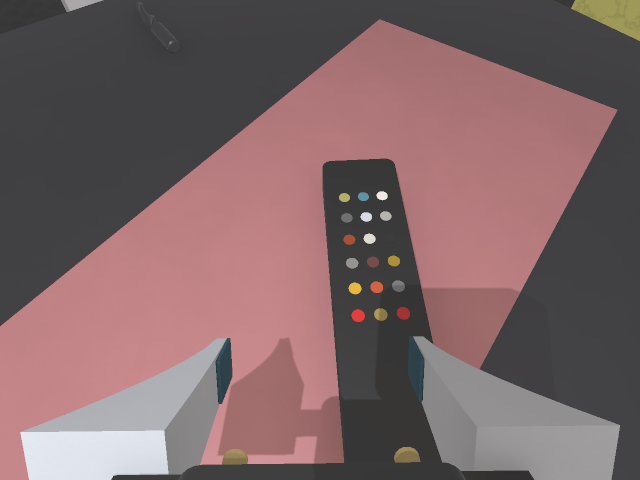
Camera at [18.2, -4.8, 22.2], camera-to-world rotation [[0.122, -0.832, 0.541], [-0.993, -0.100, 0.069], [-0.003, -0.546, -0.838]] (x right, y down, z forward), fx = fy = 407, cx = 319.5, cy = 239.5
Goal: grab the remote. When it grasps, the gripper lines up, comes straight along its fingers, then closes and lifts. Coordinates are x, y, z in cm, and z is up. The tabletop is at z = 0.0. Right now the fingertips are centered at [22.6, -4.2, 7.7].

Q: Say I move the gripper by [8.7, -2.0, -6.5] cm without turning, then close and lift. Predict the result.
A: It's held firmly, and lifts cleanly.

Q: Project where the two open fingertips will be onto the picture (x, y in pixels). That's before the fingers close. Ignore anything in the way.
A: [319, 251] and [423, 250]

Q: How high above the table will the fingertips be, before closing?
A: 1.2 cm
